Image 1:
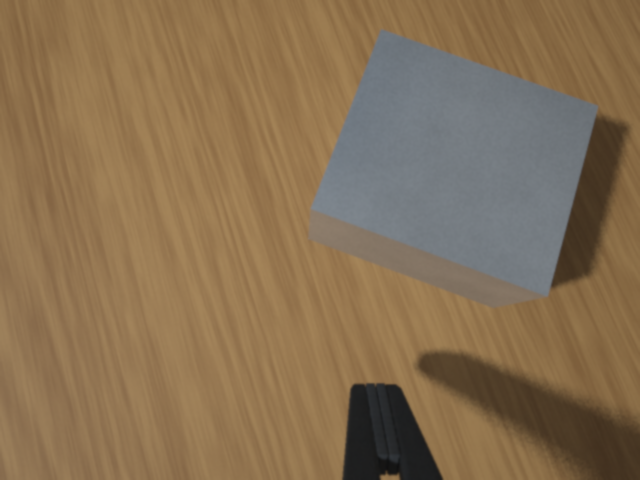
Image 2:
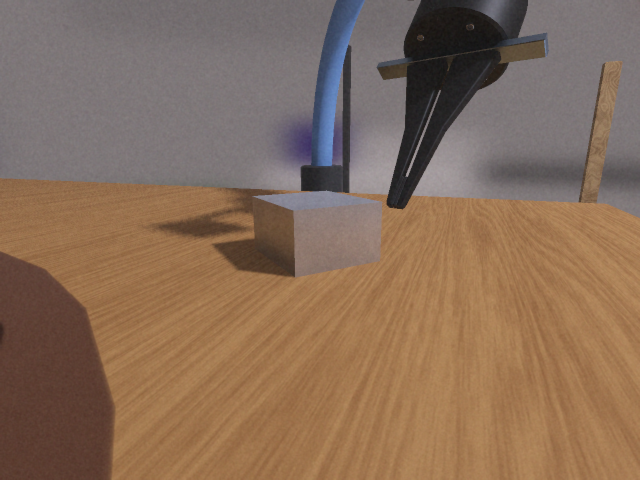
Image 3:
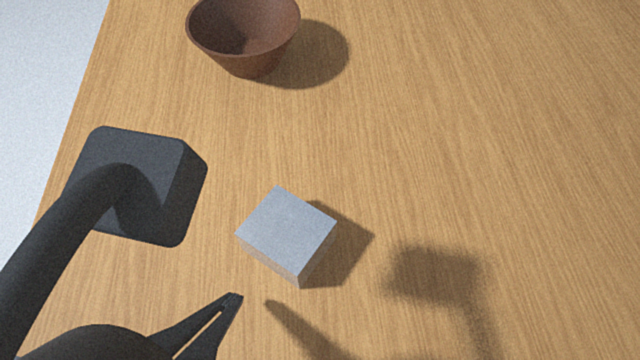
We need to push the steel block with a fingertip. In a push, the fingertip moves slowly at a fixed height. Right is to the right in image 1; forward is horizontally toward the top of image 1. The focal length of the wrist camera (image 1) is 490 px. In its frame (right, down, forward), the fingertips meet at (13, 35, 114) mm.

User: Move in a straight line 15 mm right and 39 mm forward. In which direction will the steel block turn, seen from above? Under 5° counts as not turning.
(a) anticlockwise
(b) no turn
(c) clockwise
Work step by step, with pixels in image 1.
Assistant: The push goes from (374, 391) to (430, 227).
In image 1, it goes mostly up.
The center of mass is at (440, 178). Projected to the push's height, it's at (448, 169).
The push's line passes through the center of mass.
Pushing up, through the center of mass, slides it with almost no turn.
Answer: b
